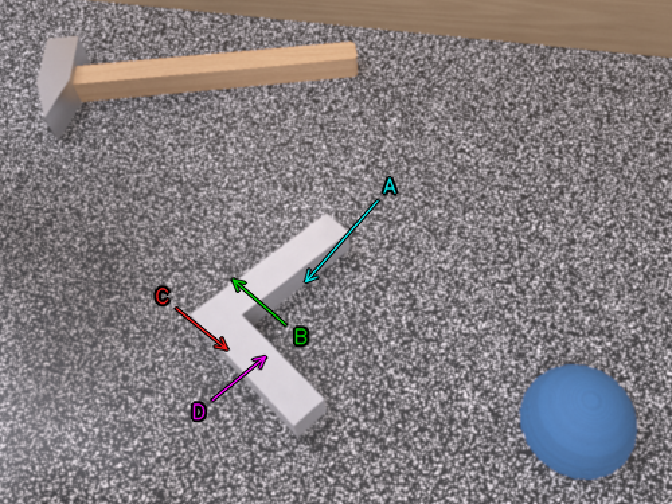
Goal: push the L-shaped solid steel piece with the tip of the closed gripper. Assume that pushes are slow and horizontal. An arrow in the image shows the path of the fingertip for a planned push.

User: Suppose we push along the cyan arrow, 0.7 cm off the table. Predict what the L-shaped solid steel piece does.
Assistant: It slides along with almost no turn.
